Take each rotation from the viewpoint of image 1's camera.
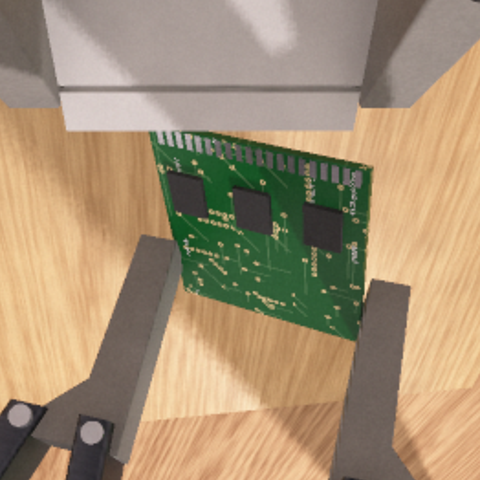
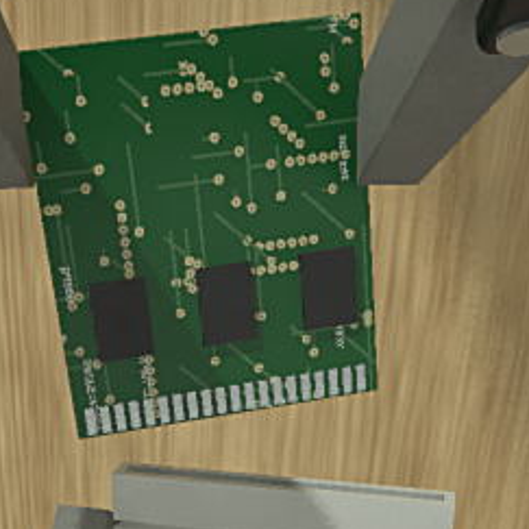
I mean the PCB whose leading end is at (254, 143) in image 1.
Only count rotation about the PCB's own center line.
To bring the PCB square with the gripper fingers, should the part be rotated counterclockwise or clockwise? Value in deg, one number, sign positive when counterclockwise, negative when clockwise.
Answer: 11
